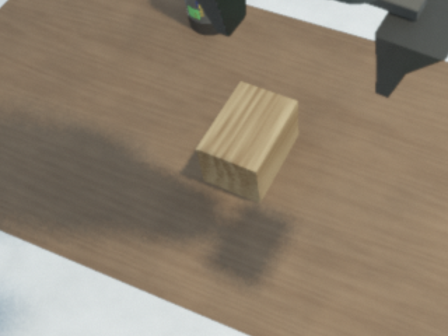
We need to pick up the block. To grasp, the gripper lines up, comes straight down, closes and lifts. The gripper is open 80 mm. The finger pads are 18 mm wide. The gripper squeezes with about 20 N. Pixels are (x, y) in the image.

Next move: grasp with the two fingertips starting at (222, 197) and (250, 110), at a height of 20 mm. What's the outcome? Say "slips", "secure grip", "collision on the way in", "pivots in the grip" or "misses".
collision on the way in
